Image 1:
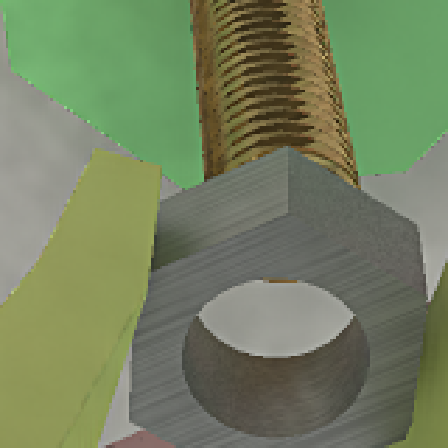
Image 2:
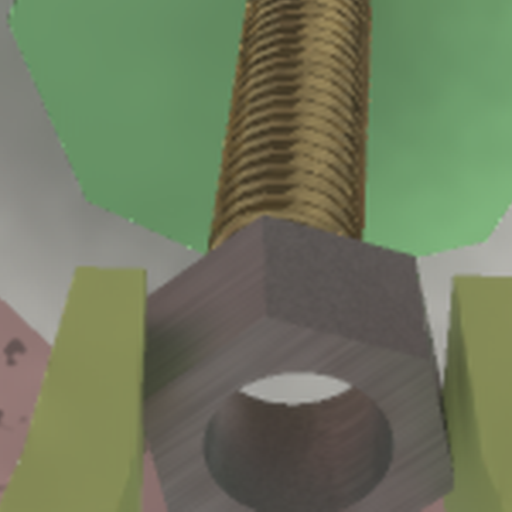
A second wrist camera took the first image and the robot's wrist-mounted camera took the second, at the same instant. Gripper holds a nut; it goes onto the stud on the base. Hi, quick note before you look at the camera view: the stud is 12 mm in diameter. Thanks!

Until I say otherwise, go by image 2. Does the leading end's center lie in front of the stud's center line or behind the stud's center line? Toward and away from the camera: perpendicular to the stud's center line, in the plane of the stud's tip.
in front
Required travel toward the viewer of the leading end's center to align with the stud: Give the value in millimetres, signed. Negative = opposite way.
-1
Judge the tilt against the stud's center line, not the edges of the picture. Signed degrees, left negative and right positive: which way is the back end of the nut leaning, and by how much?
+5°
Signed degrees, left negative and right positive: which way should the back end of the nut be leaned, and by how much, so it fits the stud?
-5°
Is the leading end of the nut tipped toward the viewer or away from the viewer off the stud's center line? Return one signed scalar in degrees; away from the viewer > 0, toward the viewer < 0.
-2
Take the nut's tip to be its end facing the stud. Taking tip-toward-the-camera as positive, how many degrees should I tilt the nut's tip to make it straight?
-2 degrees
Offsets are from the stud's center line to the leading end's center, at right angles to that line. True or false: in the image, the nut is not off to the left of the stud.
True
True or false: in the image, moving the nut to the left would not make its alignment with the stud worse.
True
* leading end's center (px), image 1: (276, 282)
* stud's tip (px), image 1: (287, 221)
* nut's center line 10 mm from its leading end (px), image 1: (275, 358)
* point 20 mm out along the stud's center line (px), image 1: (311, 384)
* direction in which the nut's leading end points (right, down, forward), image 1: [-0.01, -0.45, 0.89]
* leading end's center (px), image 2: (293, 335)
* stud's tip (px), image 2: (282, 279)
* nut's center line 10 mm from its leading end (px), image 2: (298, 444)
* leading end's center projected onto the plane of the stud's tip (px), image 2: (298, 270)
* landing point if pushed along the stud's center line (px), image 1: (269, 228)
